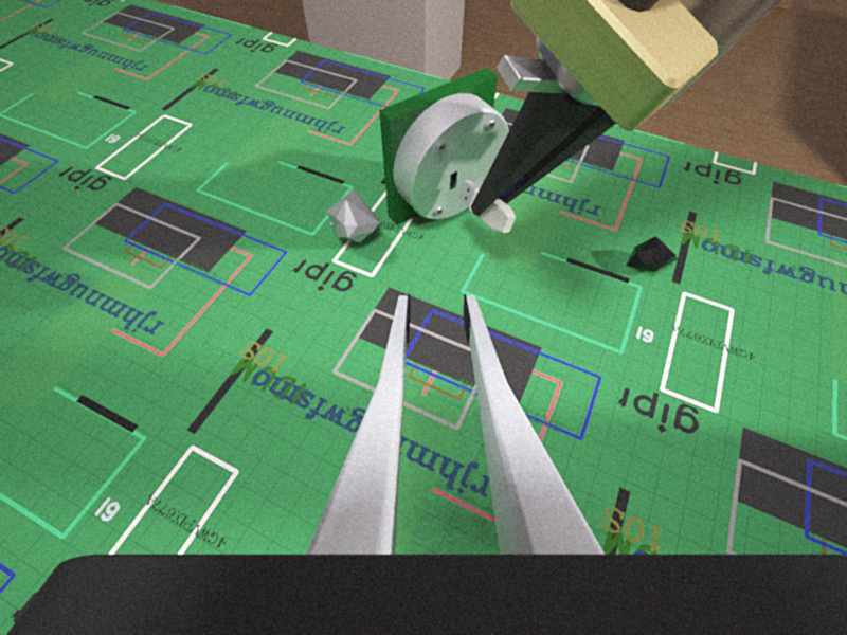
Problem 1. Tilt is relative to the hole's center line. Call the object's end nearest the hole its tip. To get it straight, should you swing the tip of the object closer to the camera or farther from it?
closer

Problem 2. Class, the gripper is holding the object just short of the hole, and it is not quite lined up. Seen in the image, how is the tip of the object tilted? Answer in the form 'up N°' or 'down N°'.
down 4°

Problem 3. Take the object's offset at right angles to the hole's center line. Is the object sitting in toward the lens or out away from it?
in

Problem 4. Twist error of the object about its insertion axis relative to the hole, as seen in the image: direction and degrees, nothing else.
clockwise 21°

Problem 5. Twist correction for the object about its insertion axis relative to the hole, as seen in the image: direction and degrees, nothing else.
counterclockwise 21°

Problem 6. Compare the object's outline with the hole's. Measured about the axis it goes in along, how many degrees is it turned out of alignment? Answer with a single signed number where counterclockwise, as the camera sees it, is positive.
-21 degrees
